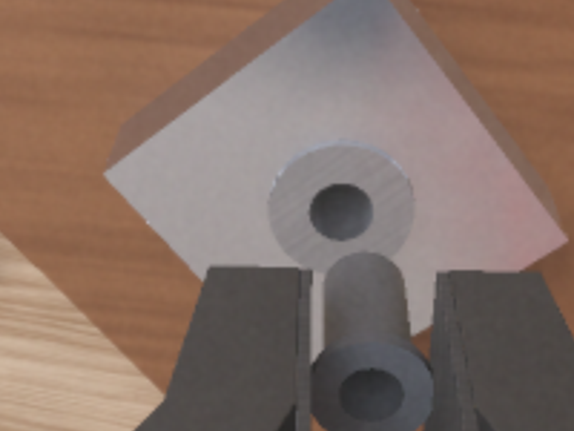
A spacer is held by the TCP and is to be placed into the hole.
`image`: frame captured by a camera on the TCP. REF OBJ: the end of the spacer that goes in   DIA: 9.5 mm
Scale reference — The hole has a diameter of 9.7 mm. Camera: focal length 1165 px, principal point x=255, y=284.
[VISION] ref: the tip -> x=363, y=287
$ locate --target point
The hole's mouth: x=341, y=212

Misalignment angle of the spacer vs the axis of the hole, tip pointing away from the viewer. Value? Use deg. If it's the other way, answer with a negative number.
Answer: 0

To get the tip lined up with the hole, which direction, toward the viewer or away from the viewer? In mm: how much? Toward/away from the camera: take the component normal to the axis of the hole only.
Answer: 11 mm away

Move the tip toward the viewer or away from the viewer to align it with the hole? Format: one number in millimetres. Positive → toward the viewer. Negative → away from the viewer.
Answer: -11
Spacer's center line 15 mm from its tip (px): x=368, y=360
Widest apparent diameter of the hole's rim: 65 px
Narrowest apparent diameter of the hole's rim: 57 px
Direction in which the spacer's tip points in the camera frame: [0.05, -0.51, 0.86]
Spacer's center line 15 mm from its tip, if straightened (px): x=368, y=360
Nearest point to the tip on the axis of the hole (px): x=347, y=363
